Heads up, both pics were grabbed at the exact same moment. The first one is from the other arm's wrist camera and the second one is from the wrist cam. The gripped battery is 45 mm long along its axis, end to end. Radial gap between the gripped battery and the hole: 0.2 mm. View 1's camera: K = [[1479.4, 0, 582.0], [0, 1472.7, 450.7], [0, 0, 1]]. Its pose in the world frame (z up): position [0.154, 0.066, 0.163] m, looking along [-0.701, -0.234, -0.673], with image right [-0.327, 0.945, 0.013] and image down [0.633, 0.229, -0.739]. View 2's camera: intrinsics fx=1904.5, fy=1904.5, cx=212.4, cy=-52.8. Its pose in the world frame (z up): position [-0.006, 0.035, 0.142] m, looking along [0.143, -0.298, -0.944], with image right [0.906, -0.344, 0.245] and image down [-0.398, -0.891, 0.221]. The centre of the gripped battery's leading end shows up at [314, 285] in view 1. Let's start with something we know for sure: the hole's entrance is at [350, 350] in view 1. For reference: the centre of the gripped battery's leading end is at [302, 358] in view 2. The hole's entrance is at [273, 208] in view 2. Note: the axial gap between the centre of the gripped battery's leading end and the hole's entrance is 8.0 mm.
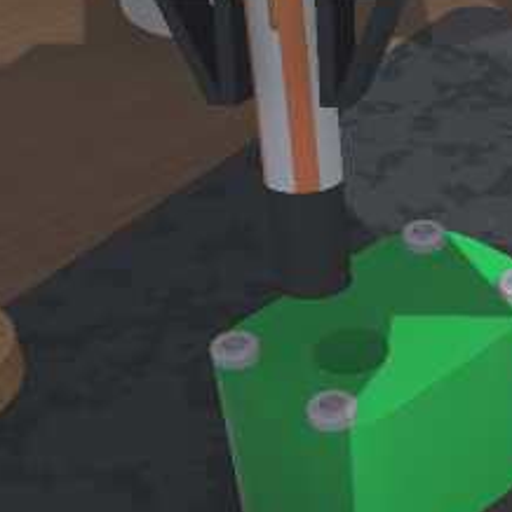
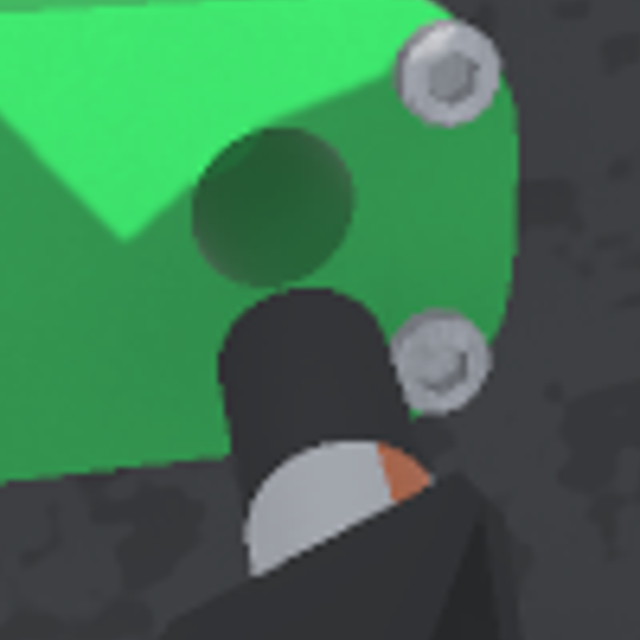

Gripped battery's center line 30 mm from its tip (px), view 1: [293, 75]
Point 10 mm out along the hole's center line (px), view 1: [344, 294]
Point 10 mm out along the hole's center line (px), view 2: [320, 267]
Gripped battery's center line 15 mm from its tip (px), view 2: [342, 514]
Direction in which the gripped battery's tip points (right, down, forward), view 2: [-0.10, -0.36, 0.93]
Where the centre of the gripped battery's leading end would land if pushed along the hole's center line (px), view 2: [266, 305]
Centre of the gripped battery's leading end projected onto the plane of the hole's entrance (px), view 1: [320, 330]
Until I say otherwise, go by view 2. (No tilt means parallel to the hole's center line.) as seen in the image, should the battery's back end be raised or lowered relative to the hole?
it should be raised.
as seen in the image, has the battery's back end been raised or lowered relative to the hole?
it's been lowered.
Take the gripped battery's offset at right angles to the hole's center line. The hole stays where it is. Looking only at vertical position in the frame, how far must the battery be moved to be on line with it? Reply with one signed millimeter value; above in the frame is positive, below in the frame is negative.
+6.7 mm
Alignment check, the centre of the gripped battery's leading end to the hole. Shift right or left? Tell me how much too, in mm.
Right, 0.4 mm
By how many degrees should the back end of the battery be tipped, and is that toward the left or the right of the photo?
8°, toward the right.
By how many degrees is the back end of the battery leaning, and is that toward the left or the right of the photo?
8°, toward the left.
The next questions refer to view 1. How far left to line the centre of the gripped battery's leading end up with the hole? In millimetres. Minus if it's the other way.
-3.9
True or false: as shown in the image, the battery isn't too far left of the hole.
False
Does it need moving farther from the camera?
No.
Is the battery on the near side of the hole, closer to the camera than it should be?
No
